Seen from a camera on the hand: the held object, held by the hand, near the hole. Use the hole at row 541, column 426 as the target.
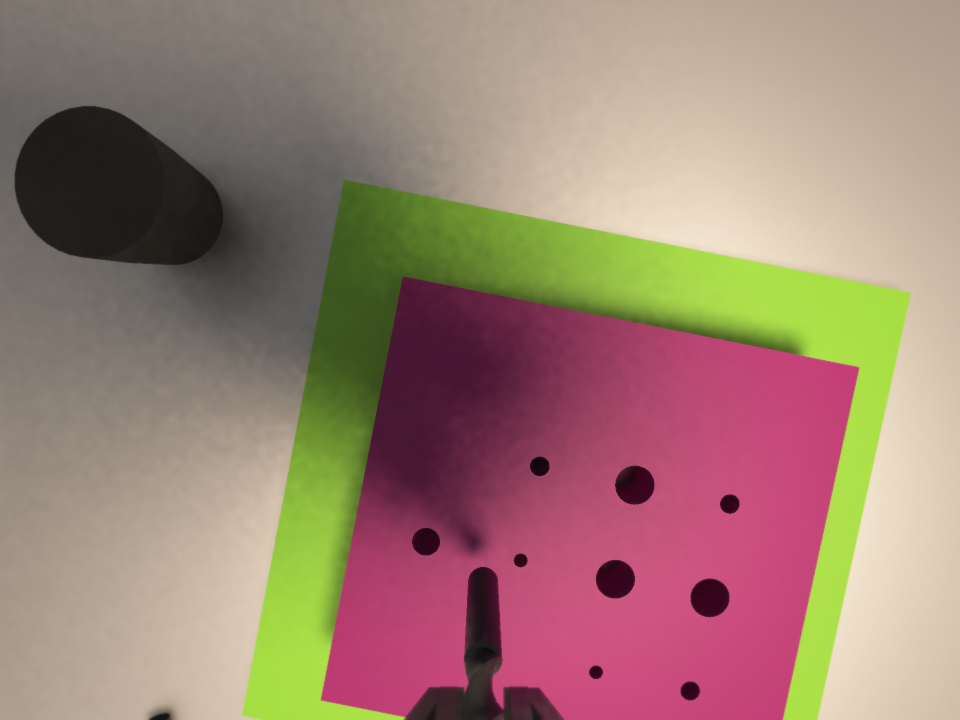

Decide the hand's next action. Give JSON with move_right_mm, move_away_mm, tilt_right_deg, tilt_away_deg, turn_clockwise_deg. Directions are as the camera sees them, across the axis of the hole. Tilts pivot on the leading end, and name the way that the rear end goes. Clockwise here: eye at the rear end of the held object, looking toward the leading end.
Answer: {"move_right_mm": -11.8, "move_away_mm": -1.6, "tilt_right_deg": 0, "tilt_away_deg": -3, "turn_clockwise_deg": 0}
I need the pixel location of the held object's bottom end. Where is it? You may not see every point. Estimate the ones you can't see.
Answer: (483, 580)
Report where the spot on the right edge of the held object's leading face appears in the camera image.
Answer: (494, 581)
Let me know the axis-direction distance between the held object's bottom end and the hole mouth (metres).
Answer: 0.0133 m
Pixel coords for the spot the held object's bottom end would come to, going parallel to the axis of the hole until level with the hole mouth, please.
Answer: (483, 557)
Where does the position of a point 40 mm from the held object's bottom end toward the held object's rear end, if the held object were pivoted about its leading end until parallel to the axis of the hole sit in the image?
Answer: (483, 690)
